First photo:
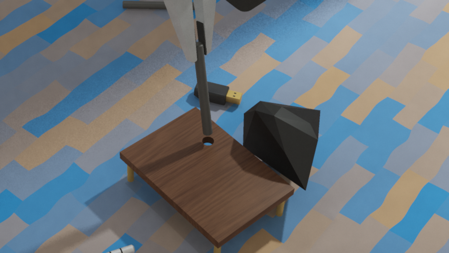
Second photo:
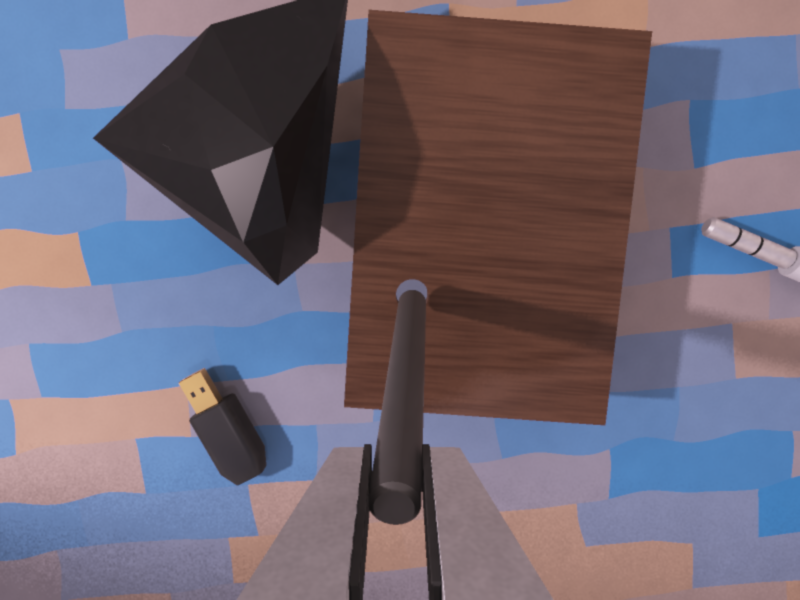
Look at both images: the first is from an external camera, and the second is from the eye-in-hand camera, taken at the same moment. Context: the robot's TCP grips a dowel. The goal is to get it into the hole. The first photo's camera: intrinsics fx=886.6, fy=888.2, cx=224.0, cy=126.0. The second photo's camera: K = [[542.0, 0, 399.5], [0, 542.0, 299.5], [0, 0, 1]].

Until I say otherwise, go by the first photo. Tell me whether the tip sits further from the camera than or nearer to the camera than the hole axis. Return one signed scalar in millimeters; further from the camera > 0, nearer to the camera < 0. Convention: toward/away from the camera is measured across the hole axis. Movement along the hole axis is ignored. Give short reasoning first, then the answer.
Tip at [207, 133], hole at [208, 141]
Gap along the axis ≈ 7.3 mm
Pushed straight in, it lands at [207, 140]
Its miss has a component of 0.6 px further from the camera
Scale that way ≈ 0.98 px/mm
Offset = 0.6 / 0.98 = 0.6 mm
So: 0.6

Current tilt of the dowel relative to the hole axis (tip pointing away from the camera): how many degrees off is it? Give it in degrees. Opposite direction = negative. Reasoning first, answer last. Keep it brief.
Tip at [207, 133]
50 mm back along its center line: [201, 75]
If it were straight, that would be at [211, 84]
The difference has a component of 9.9 px further from the camera
At about 0.97 px/mm, that's 9.9 / 0.97 = 10.2 mm
Its back end leans asin(10.2 / 50) = 12° that way, so its tip points nearer to the camera
So: -12

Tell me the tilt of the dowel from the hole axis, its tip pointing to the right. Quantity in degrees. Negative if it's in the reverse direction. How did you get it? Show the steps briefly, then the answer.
Tip at [207, 133]
50 mm back along its center line: [201, 75]
If it were straight, that would be at [211, 84]
The difference has a component of 11.1 px to the left
At about 1.42 px/mm, that's 11.1 / 1.42 = 7.8 mm
Its back end leans asin(7.8 / 50) = 9° that way, so its tip points to the right
So: 9
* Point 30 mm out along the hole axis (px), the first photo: [210, 112]
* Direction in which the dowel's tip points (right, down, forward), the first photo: [0.08, 0.83, 0.55]
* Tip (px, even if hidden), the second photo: [412, 301]
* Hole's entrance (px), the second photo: [412, 295]
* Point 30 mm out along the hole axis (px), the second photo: [415, 309]
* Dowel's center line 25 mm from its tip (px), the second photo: [408, 342]
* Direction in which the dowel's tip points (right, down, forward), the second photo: [0.05, -0.36, 0.93]
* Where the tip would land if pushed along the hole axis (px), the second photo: [411, 298]

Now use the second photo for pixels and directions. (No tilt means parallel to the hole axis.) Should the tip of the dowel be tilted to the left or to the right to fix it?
The tip should be tilted to the left.
